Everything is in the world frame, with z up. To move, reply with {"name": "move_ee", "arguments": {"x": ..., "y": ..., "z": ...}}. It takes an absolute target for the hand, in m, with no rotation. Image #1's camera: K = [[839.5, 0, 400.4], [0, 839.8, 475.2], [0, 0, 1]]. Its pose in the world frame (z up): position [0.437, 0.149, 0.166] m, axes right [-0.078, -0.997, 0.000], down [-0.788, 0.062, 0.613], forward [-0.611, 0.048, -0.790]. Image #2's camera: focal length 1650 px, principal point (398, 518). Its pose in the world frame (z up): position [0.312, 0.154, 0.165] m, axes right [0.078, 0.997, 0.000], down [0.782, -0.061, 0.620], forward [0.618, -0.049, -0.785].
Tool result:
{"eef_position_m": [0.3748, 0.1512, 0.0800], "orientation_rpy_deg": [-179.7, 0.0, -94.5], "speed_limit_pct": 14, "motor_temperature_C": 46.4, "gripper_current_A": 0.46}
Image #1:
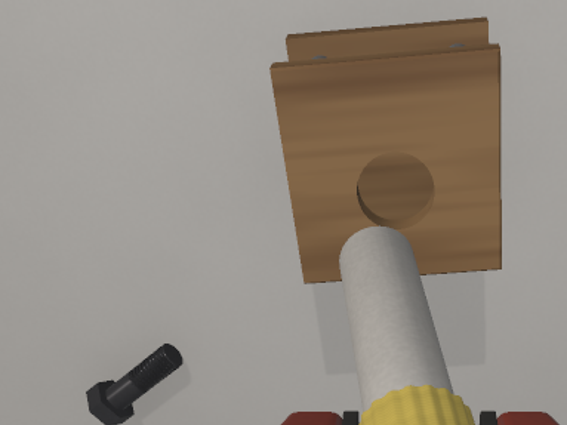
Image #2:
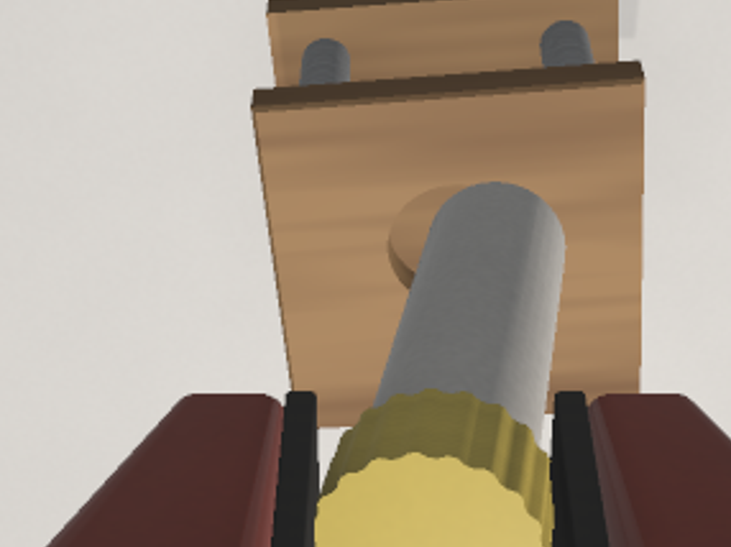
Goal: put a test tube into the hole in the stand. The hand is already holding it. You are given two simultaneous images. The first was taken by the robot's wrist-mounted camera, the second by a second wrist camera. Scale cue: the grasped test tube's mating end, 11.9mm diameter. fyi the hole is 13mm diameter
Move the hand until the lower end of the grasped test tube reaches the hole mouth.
{"name": "move_ee", "arguments": {"x": 0.3811, "y": 0.1475, "z": 0.0686}}
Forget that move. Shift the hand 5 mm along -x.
{"name": "move_ee", "arguments": {"x": 0.3698, "y": 0.1512, "z": 0.0800}}
